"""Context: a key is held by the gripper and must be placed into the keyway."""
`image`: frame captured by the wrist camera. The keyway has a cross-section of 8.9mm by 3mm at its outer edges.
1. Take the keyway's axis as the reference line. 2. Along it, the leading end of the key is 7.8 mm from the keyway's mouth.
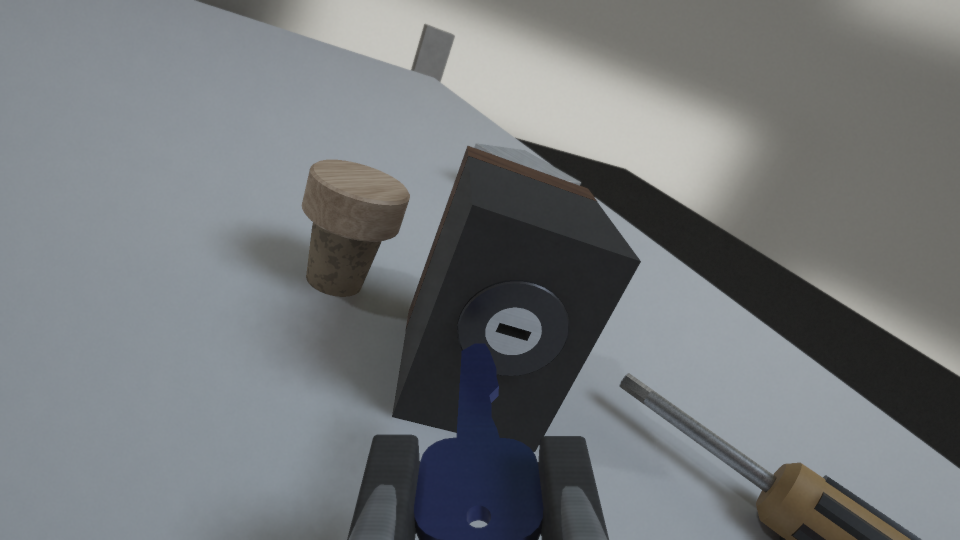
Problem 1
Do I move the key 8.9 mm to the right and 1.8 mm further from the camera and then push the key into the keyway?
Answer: No. Swing the key's tail end 3° to the right, pivoting on its tip. Twist it 20° clockwise, as seen from its tail end. Then make that move, and push it straight in.
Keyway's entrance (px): (513, 331)
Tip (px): (479, 348)
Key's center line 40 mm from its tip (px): (478, 484)
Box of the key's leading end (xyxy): [474, 343, 485, 352]
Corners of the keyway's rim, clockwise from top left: (499, 322), (531, 331), (527, 341), (495, 331)
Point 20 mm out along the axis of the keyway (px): (522, 381)
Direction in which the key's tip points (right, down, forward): [0.00, -0.46, 0.89]
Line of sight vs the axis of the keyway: 34°
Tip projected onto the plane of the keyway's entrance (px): (478, 330)
